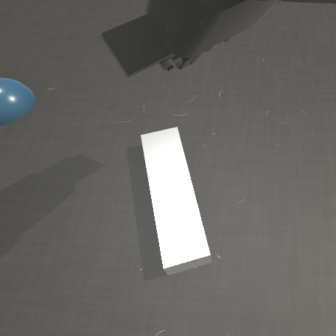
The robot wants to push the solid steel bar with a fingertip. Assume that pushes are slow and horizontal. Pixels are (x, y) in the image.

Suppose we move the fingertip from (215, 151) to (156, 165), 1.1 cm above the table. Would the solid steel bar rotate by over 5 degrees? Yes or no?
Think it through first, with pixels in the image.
In the image, it goes mostly left.
The center of mass is at (173, 193).
The push's line passes above the center of mass.
Pushing left, above the center of mass, turns it counterclockwise.
Answer: Yes
